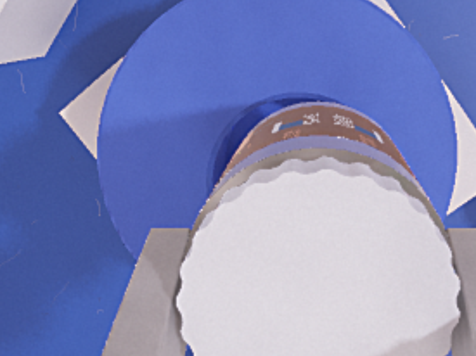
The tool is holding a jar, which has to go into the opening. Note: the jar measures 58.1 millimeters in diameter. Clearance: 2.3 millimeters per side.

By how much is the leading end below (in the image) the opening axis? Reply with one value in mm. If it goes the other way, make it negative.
-3.6

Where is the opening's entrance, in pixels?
(298, 184)

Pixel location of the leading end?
(317, 188)

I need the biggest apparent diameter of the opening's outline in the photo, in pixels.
174

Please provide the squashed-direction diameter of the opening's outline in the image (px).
167

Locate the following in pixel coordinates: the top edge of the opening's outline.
(297, 98)

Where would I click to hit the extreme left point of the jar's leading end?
(235, 189)

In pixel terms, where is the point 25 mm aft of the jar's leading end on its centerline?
(318, 208)

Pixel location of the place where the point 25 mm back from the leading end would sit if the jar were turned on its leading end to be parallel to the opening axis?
(318, 208)
